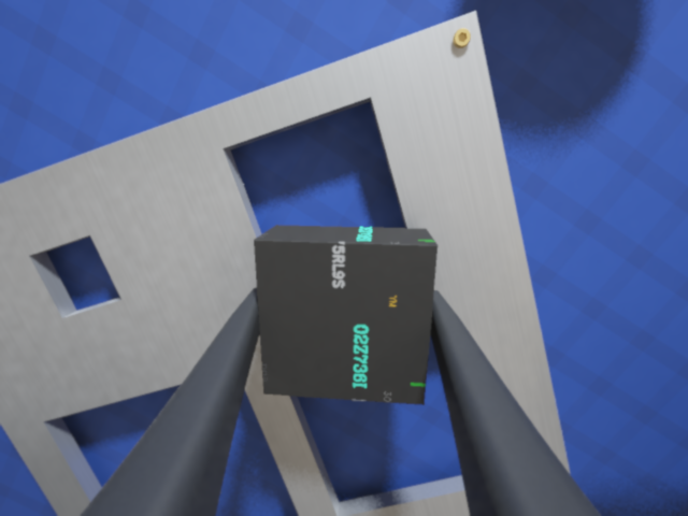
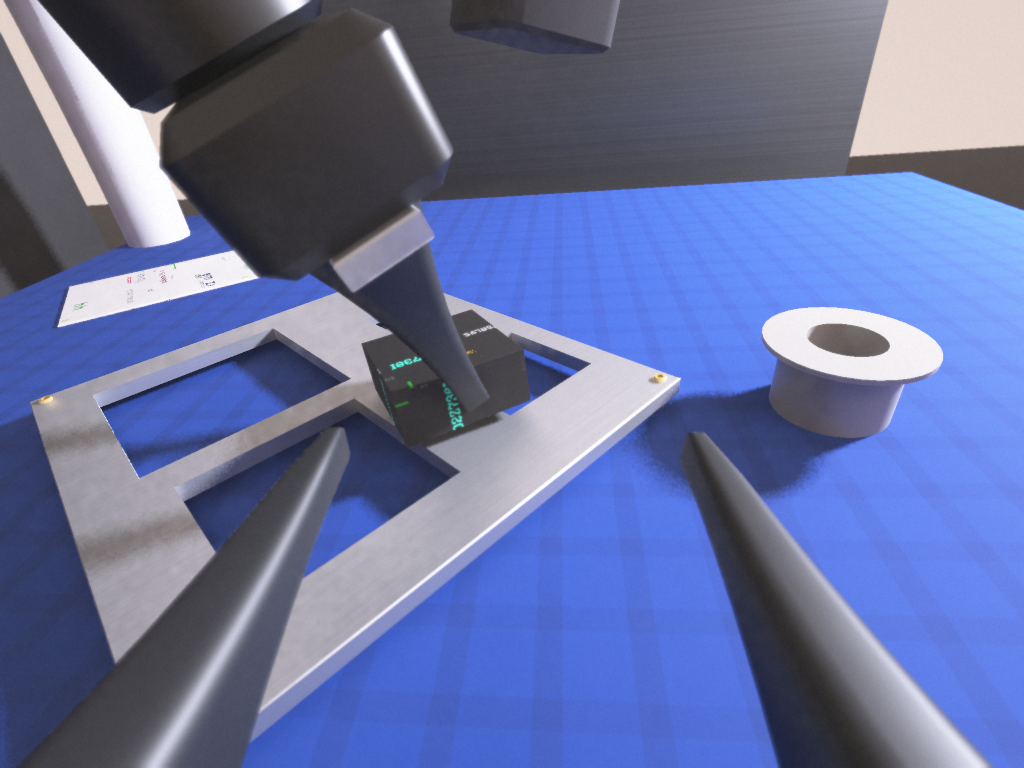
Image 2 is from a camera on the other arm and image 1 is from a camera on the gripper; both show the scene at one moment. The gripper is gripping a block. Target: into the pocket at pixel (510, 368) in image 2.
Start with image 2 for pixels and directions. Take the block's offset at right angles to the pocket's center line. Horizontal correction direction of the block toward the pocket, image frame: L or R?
R
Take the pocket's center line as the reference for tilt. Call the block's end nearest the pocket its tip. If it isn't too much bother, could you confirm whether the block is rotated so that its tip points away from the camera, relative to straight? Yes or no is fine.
No
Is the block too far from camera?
No
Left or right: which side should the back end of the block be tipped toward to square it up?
Right
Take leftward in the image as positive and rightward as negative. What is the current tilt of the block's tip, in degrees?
-3°
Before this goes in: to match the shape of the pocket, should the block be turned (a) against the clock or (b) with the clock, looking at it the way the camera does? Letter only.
a
